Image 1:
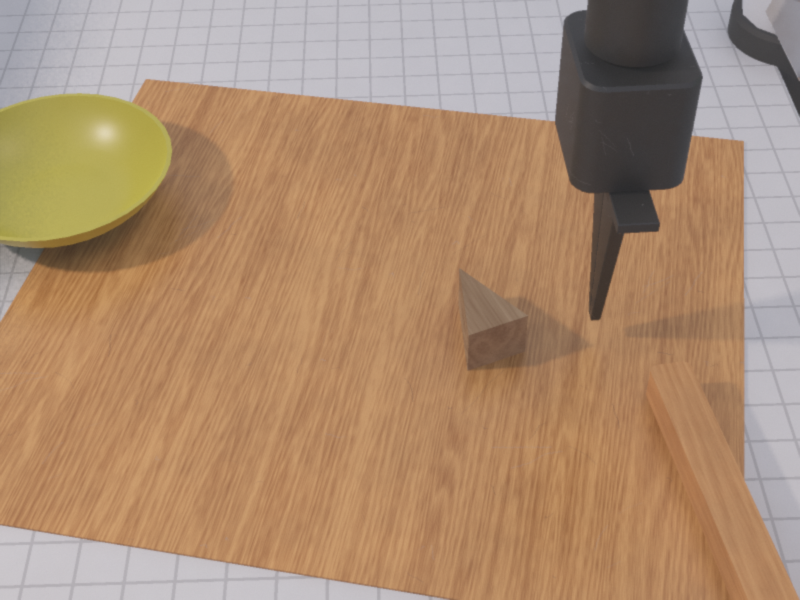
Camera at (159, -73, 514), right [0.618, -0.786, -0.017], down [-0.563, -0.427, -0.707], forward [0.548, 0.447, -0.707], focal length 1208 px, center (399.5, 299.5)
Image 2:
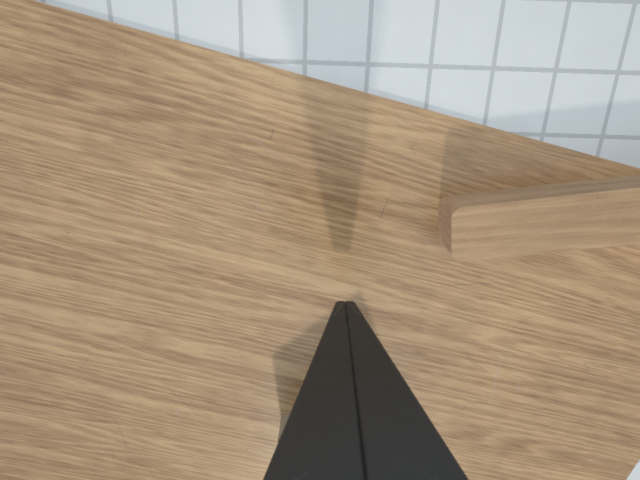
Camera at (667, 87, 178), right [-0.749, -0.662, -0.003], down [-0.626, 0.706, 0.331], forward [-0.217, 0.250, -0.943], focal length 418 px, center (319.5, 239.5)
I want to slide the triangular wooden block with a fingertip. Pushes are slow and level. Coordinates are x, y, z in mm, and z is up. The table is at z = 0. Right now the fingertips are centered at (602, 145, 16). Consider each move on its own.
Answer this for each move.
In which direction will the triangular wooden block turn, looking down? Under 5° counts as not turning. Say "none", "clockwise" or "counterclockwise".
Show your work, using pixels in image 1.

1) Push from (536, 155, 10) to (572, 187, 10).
Center of mass: (484, 323)
Path: (514, 384) to (503, 321)
Looking along the push, its line passes 12 mm right of the center of mass.
Pushing on the right turns it counterclockwise.
Answer: counterclockwise

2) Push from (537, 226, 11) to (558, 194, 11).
Center of mass: (484, 323)
Path: (413, 325) to (480, 328)
The line of the push goes through the center of mass.
That leaves almost no lever to turn it.
Answer: none

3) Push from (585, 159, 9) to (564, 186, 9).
Center of mass: (484, 323)
Path: (557, 329) to (497, 330)
The line of the push goes through the center of mass.
The fingertip meets that side 43° from head-on, so it slides along it, and the force ends up left of the center of mass.
That turns it clockwise.
Answer: clockwise

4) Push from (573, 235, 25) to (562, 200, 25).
Center of mass: (484, 323)
Path: (438, 266) to (476, 302)
The line of the push goes through the center of mass.
The fingertip meets that side 59° from head-on, so it slides along it, and the force ends up left of the center of mass.
That turns it clockwise.
Answer: clockwise

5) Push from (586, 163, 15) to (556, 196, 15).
Center of mass: (484, 323)
Path: (553, 320) to (475, 324)
The line of the push goes through the center of mass.
The fingertip meets that side 40° from head-on, so it slides along it, and the force ends up left of the center of mass.
That turns it clockwise.
Answer: clockwise

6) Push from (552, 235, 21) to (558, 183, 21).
Center of mass: (484, 323)
Path: (416, 292) to (497, 324)
Looking along the push, its line passes 2 mm right of the center of mass.
That leaves almost no lever to turn it.
Answer: none
